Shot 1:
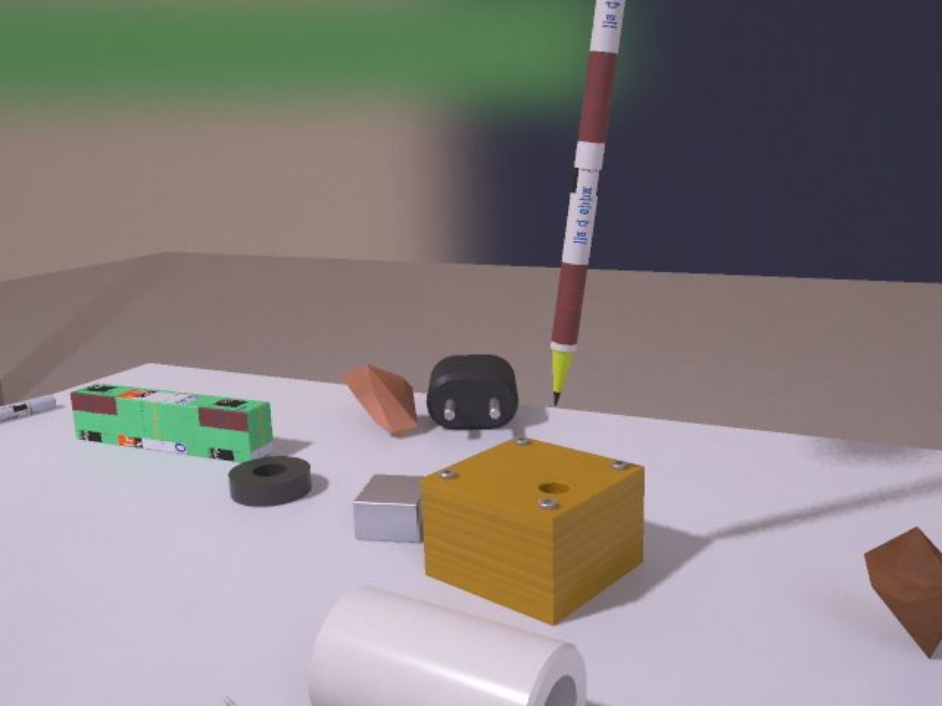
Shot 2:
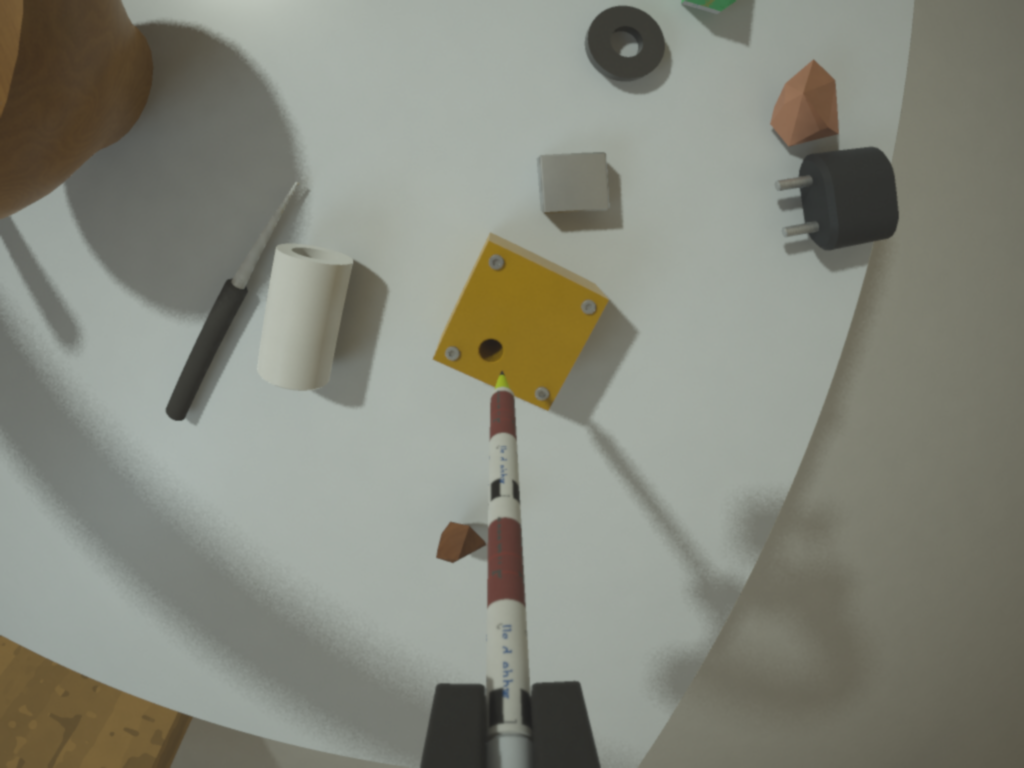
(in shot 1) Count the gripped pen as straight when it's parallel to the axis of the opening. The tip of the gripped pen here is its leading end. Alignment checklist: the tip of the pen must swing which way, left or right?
right

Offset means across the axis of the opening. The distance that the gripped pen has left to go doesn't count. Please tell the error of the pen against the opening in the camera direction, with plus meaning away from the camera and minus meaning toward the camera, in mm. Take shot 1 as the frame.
+4 mm
